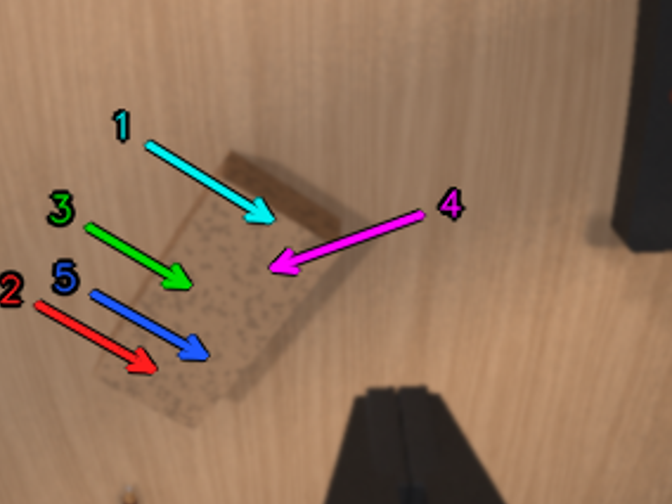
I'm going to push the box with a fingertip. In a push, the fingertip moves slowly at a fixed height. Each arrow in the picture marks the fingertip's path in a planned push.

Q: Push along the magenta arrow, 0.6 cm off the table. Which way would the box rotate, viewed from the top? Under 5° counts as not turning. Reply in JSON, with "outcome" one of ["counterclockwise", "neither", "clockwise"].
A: {"outcome": "counterclockwise"}
